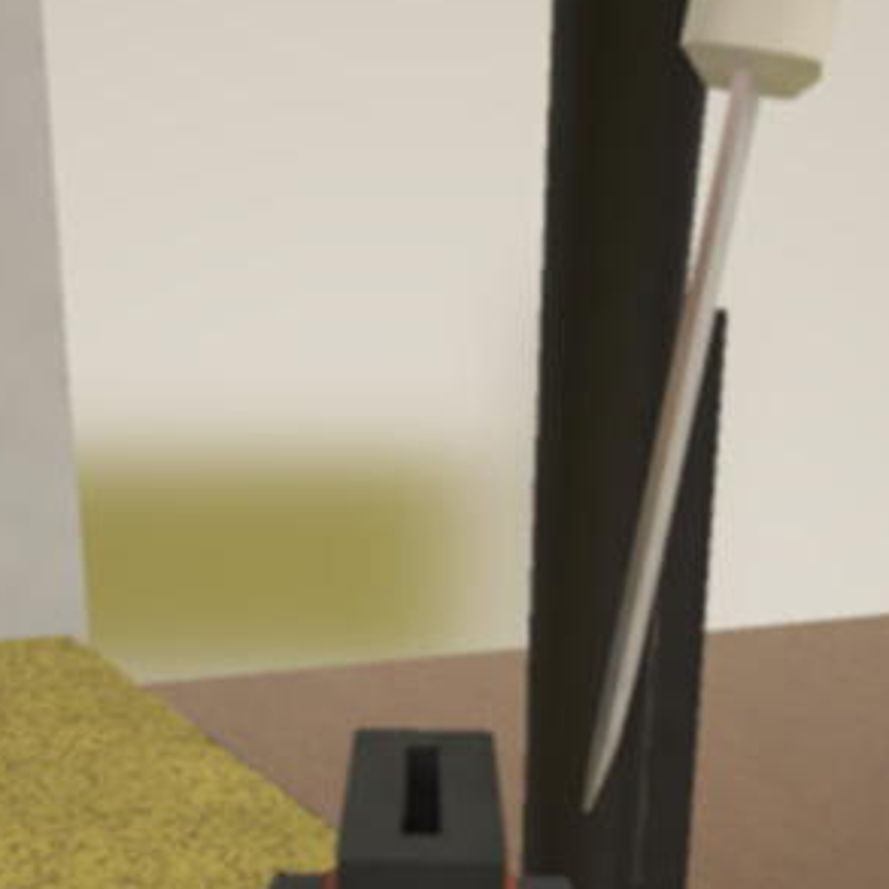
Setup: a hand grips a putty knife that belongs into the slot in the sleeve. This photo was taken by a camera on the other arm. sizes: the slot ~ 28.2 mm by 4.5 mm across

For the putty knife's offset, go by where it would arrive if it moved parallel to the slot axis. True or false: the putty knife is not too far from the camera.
False
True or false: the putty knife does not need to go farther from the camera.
True
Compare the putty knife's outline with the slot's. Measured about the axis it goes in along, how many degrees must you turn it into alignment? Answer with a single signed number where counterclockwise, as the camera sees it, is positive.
+14 degrees
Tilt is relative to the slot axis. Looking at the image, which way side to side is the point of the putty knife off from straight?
Left
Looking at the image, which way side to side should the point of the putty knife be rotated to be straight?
Right
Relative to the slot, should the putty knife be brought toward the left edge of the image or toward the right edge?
It should be brought toward the left edge.
